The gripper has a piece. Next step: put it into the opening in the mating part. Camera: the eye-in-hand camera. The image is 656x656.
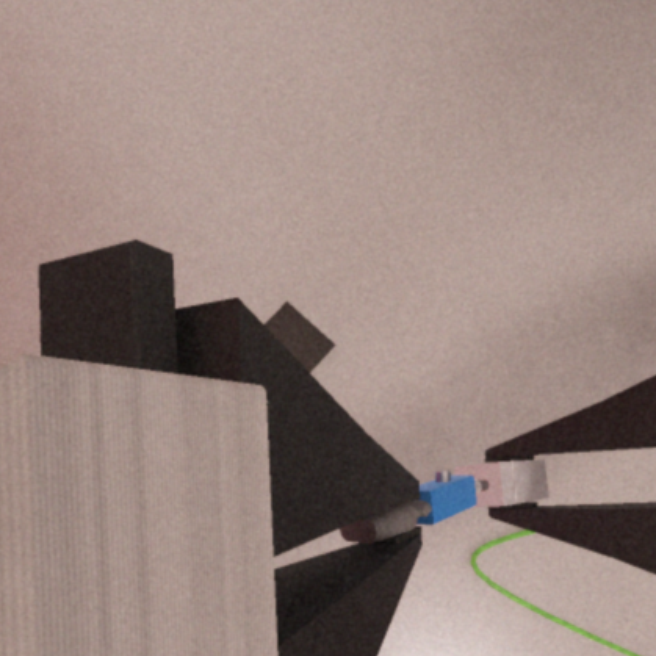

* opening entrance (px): x=478, y=485
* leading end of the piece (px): x=471, y=486
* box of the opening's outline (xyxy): [468, 479, 488, 491]
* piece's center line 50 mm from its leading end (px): x=369, y=525
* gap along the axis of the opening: 9.1 mm
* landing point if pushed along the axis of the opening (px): x=487, y=484
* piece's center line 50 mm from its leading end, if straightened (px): x=354, y=499
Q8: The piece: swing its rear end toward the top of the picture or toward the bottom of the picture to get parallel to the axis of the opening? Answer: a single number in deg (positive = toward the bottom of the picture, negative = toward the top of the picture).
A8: -8
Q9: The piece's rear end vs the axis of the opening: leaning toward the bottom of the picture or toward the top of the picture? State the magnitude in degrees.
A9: down, 8°
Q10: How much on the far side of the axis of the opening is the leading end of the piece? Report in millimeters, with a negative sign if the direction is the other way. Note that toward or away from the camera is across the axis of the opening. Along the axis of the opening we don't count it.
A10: -3.8
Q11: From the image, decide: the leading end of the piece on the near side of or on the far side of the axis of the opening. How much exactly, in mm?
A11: near side, 3.8 mm
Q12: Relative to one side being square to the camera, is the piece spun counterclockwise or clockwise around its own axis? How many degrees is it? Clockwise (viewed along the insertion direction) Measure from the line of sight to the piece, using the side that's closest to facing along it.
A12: clockwise, 18°
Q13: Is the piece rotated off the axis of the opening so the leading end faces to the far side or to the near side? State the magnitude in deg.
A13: far side, 5°
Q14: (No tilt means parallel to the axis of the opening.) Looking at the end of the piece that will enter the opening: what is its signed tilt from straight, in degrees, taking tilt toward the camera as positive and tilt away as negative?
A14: -5°
